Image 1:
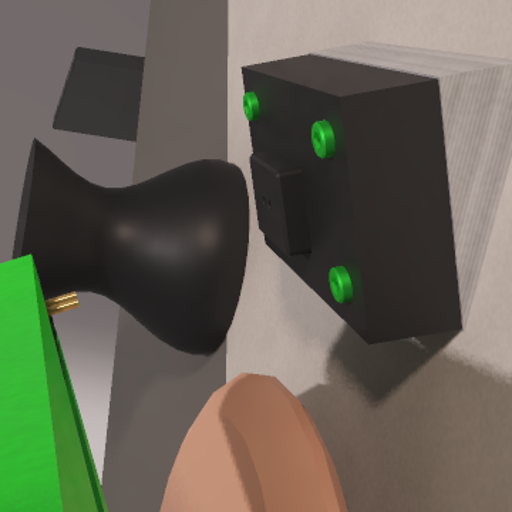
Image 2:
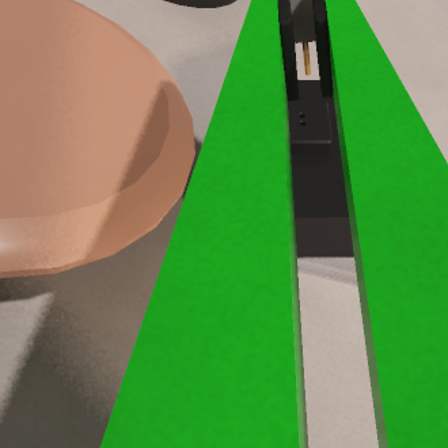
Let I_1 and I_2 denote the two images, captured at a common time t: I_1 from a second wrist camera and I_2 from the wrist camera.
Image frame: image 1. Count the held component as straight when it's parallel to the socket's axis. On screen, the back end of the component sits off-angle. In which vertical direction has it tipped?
Down
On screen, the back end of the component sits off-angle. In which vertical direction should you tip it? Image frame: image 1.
Up
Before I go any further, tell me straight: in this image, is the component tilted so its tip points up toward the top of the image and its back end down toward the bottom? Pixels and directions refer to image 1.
Yes
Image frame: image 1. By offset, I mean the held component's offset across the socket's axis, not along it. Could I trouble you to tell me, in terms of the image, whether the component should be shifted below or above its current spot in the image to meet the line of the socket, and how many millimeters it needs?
Above, 7.8 mm
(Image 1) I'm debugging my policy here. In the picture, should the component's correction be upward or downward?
Upward
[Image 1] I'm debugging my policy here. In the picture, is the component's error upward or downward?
Downward
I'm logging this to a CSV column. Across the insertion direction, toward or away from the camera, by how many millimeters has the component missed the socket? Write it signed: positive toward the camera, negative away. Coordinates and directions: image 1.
20.2
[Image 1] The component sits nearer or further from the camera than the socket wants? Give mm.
Nearer, 20.2 mm.
